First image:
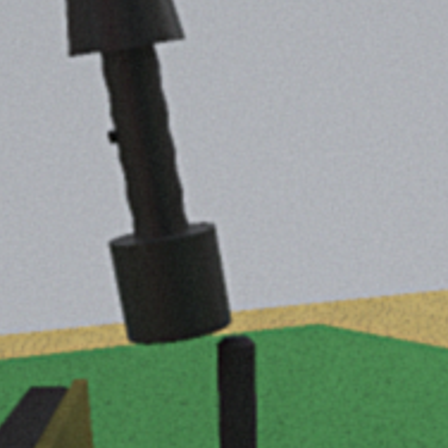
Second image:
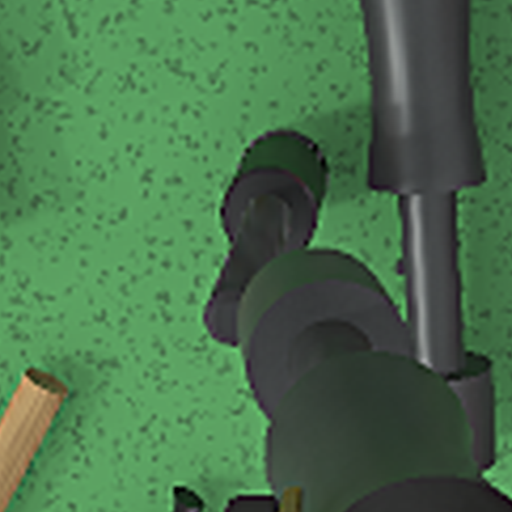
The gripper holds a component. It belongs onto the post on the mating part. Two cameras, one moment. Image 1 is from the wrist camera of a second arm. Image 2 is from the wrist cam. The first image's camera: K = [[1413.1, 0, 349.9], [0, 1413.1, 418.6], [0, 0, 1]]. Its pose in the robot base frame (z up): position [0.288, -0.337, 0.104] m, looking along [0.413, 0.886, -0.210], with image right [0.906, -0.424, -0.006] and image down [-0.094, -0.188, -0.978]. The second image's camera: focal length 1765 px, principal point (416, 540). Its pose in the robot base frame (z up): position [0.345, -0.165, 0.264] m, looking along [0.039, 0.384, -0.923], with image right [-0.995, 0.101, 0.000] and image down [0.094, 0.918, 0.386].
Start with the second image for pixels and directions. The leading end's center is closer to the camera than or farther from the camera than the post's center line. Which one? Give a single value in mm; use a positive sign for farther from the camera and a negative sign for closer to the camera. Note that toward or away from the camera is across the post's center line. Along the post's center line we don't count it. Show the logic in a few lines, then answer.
The second image: leading end at (314, 324), post at (231, 320)
The first image: leading end at (180, 331), post at (235, 336)
Let g be the gap along the axis, d the offset away from the second image's camera, and s the offset to the right in the second image
s ≈ 9.2 mm
In the second image it looks -2.9 mm out along the axis: 0.29 g + 0.96 d - 0.07 s = -2.9
In the first image it looks 1.1 mm out along the axis: 0.99 g + 0.15 d + 0.01 s = 1.1
Solving: g = 1.4 mm, d = -2.8 mm
=> -2.8
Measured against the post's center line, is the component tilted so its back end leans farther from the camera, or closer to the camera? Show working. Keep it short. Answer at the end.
Leading end at (314, 324)
50 mm back along its center line: (373, 465)
If it were straight, that would be at (284, 479)
The difference has a component of 34.9 px closer to the camera
At about 10.66 px/mm, that's 34.9 / 10.66 = 3.3 mm
Its back end leans asin(3.3 / 50) = 4° that way, so its leading end points farther from the camera
=> Closer
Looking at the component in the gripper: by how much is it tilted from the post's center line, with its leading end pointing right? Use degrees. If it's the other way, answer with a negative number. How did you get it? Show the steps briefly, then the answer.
Leading end at (314, 324)
50 mm back along its center line: (373, 465)
If it were straight, that would be at (284, 479)
The difference has a component of 82.1 px right
At about 11.38 px/mm, that's 82.1 / 11.38 = 7.2 mm
Its back end leans asin(7.2 / 50) = 8° that way, so its leading end points left
=> -8
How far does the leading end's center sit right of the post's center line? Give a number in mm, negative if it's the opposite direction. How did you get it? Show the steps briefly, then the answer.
Leading end at (314, 324), post at (231, 320)
Gap along the axis ≈ 1.5 mm
Pushed straight on, it lands at (315, 320)
Its miss has a component of 80.6 px right
Scale that way ≈ 8.76 px/mm
Offset = 80.6 / 8.76 = 9.2 mm
=> 9.2
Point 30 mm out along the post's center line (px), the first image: (231, 158)
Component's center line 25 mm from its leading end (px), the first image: (152, 183)
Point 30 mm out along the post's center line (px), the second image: (202, 402)
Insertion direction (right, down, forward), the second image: [0.00, -0.39, 0.92]
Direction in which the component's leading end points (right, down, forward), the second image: [-0.16, -0.36, 0.92]
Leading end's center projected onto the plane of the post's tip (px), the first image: (180, 340)
